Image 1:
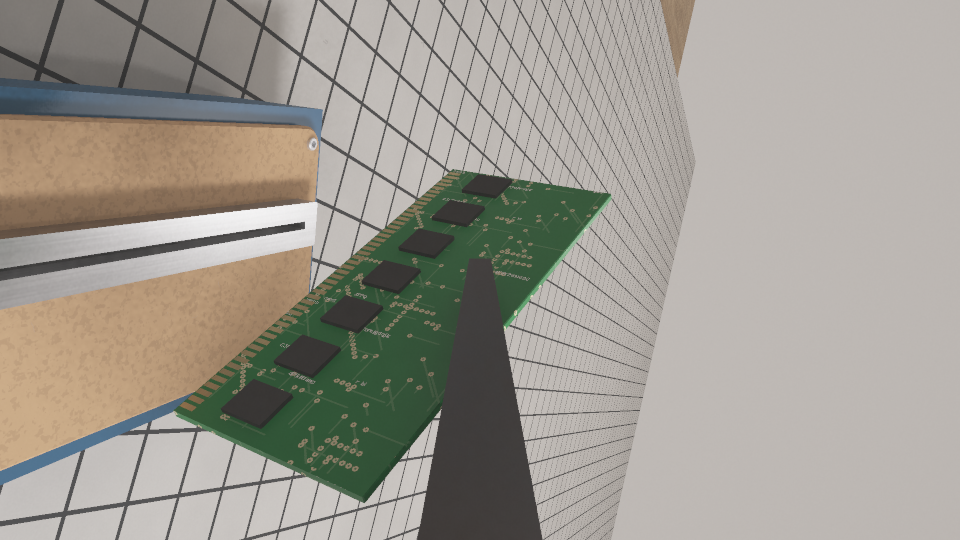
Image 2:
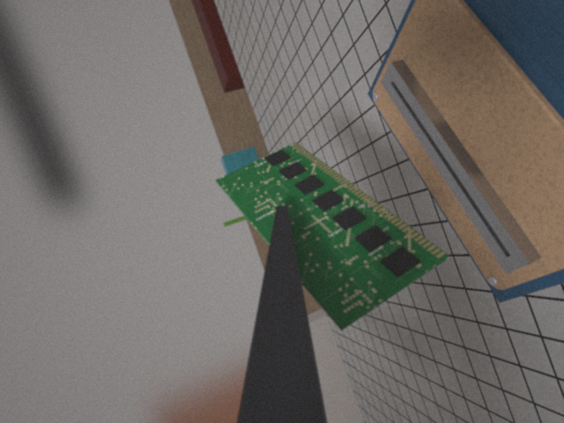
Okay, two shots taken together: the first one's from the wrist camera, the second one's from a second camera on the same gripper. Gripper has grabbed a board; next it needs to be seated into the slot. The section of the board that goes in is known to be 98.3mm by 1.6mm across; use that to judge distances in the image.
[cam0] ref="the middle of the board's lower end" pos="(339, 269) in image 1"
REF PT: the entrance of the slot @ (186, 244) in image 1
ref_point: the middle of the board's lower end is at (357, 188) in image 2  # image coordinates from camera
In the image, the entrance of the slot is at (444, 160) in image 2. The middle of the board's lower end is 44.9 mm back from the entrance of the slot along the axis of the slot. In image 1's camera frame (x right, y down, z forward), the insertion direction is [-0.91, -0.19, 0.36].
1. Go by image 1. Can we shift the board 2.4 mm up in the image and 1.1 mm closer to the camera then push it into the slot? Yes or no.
No. That move goes the wrong way. Swing the board's tail end 8.4° farther from the camera, pivoting on its leading end. Twist it 27.1° clockwise, as seen from its tail end. Move the board 2.4 mm down in the image and 1.1 mm closer to the camera. Then push it straight in.
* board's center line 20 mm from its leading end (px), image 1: (407, 287)
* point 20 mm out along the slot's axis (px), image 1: (248, 259)
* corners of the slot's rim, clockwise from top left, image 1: (1, 268), (301, 222), (301, 229), (1, 280)
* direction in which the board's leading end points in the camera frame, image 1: [-0.84, -0.20, 0.50]
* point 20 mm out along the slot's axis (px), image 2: (408, 172)
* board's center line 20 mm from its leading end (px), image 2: (320, 208)
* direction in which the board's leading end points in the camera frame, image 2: [0.84, -0.45, 0.30]
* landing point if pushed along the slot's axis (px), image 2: (439, 159)
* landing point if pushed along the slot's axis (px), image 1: (191, 236)
